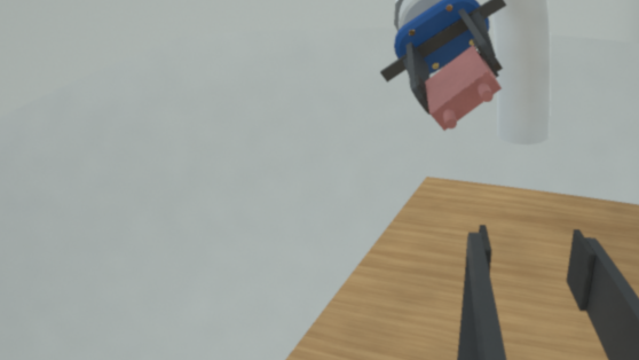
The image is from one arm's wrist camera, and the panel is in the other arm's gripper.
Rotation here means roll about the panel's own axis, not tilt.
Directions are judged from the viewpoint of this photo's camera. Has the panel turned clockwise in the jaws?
no
